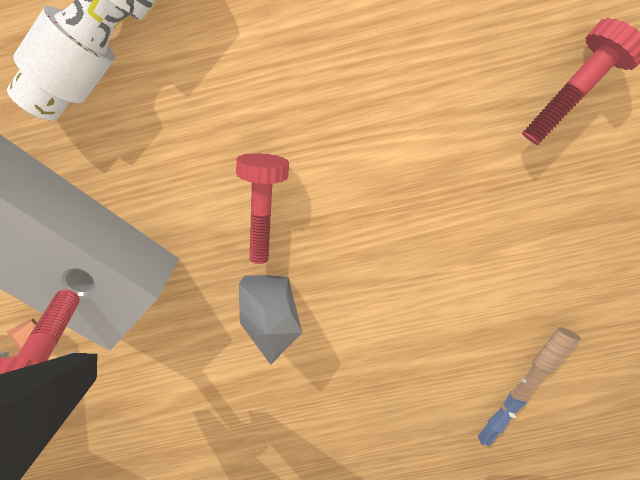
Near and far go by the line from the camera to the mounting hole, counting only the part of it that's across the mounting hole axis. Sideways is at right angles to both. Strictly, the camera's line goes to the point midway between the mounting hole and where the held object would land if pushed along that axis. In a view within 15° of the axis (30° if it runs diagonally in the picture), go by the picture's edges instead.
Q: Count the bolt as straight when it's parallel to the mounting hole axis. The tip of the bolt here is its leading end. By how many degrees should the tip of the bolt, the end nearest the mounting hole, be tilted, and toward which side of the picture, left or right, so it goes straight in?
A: 8° to the right
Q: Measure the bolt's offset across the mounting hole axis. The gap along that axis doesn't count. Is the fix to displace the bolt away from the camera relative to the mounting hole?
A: No
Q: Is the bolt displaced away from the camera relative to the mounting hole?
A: Yes
